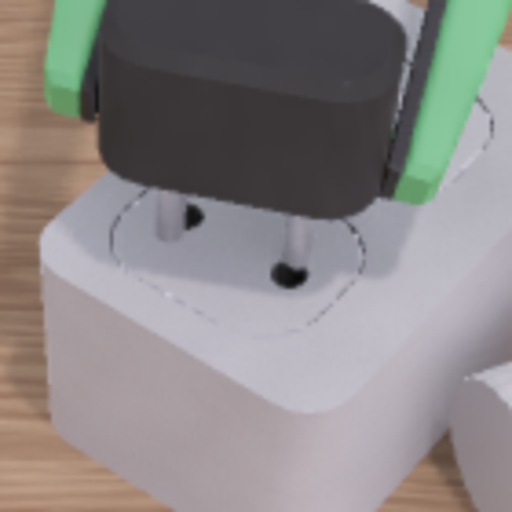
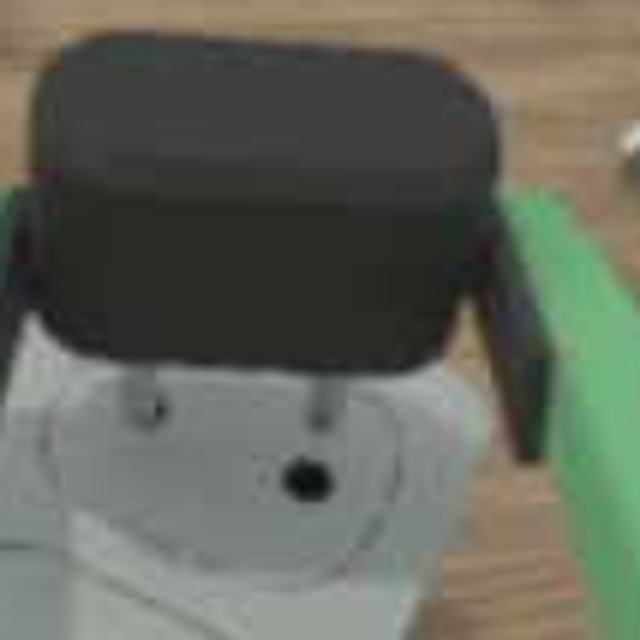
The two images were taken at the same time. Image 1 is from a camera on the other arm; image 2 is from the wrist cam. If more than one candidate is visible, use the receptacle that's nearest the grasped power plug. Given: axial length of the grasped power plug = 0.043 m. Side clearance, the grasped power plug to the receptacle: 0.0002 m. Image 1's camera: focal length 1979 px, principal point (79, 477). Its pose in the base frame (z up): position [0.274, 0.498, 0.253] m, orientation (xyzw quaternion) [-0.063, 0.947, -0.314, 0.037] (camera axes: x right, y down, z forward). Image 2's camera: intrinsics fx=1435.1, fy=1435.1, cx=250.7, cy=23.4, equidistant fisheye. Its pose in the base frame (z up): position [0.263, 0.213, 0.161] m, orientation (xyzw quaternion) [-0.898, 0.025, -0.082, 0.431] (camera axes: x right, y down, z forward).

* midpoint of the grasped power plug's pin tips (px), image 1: (232, 246)
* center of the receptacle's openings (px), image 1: (236, 244)
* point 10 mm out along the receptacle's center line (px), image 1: (239, 196)
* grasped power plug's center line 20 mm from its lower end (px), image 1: (242, 148)
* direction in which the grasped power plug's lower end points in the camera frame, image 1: [0.00, 0.58, 0.82]
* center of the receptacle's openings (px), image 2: (224, 443)
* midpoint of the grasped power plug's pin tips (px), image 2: (228, 416)
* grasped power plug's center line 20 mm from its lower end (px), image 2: (245, 286)
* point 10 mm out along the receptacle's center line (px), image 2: (235, 385)
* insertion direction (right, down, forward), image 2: [-0.13, 0.78, 0.62]
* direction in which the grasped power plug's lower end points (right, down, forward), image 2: [-0.09, 0.79, 0.60]
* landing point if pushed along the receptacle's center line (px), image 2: (226, 426)
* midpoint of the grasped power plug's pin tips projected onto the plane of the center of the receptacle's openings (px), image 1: (232, 255)

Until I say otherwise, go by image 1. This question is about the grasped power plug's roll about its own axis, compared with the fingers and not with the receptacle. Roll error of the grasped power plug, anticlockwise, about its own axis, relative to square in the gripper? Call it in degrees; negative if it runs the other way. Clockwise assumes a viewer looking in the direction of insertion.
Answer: 0

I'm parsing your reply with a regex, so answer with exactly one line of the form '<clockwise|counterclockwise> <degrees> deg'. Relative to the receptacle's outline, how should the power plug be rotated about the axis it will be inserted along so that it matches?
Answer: clockwise 25 deg

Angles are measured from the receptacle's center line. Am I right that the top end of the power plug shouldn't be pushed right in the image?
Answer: Yes

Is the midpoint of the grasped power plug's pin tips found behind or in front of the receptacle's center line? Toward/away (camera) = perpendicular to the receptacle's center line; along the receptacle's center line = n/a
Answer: in front

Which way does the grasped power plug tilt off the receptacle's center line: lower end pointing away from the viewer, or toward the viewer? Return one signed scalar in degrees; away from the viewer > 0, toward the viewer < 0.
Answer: 1

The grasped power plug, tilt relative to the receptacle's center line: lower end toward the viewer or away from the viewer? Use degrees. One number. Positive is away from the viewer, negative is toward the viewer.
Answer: 1

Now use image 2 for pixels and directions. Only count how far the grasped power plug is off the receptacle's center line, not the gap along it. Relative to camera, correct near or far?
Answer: Near

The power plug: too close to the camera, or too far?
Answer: Too far
